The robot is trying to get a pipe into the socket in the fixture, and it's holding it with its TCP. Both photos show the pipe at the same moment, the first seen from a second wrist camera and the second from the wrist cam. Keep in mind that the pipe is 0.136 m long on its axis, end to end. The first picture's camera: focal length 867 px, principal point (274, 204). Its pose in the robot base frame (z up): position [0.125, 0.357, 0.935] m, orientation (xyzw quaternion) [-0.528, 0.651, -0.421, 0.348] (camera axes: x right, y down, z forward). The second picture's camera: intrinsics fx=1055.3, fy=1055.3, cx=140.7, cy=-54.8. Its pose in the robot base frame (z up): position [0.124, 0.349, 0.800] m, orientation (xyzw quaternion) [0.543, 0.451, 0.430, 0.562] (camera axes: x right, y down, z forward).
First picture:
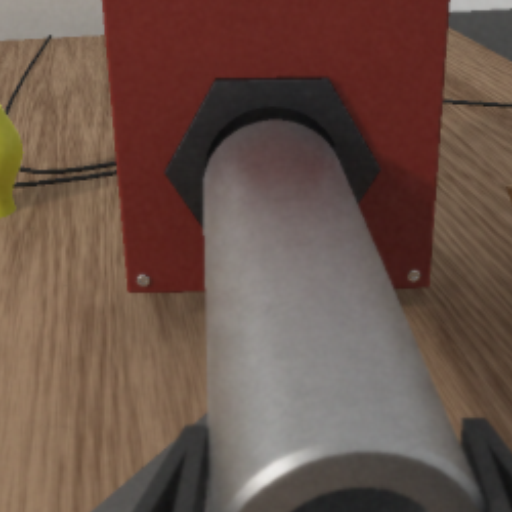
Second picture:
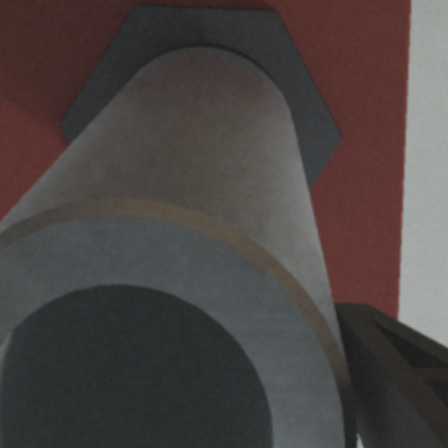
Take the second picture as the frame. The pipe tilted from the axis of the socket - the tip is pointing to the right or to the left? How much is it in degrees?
Right, 4 degrees
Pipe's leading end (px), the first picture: (273, 186)
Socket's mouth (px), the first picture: (272, 171)
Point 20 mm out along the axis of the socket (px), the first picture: (274, 198)
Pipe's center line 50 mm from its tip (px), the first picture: (291, 269)
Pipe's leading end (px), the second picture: (201, 139)
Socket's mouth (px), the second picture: (200, 130)
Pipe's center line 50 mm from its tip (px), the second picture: (186, 194)
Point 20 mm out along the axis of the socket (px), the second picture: (201, 147)
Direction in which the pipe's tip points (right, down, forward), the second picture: [0.11, 0.00, 0.99]
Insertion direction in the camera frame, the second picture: [0.04, 0.00, 1.00]
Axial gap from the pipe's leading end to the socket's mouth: 11.3 mm
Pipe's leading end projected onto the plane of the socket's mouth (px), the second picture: (200, 130)
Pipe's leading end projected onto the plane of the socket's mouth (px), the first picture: (272, 172)
